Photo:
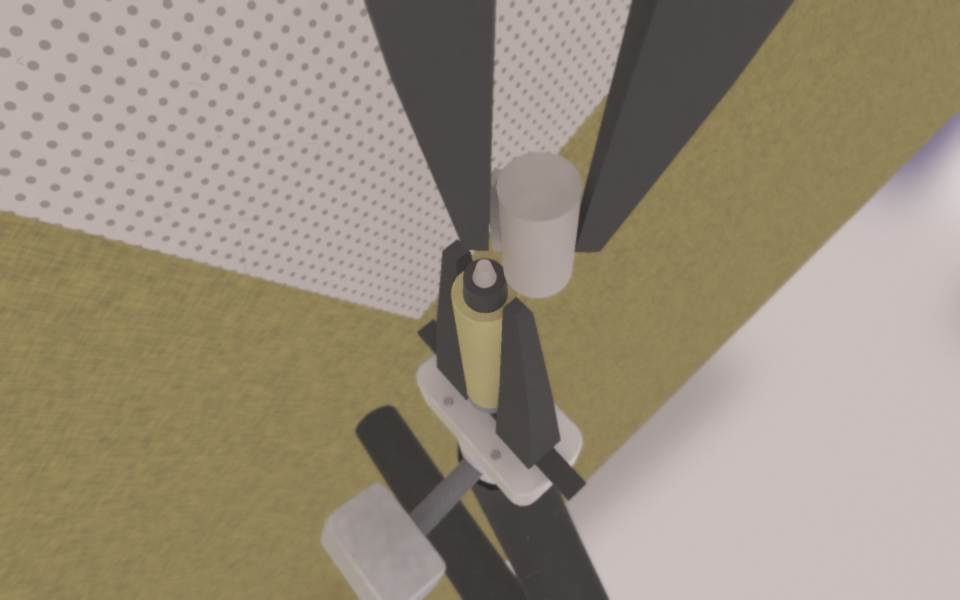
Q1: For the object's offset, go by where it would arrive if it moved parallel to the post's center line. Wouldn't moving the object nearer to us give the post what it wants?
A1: No
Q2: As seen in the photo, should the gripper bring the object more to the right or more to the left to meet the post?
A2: It should bring it more to the left.
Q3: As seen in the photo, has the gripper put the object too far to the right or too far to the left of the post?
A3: It has put it too far to the right.
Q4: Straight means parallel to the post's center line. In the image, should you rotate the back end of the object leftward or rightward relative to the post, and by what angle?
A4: Rightward, 2.7°
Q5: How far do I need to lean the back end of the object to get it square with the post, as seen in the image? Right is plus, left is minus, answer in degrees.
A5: 2.7°
